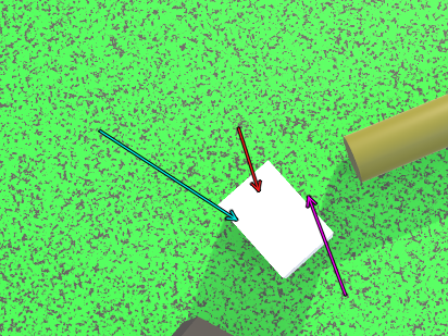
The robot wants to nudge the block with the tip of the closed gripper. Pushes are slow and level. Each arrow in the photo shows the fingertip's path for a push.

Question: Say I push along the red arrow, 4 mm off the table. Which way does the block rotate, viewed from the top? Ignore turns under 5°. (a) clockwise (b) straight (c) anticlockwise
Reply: b
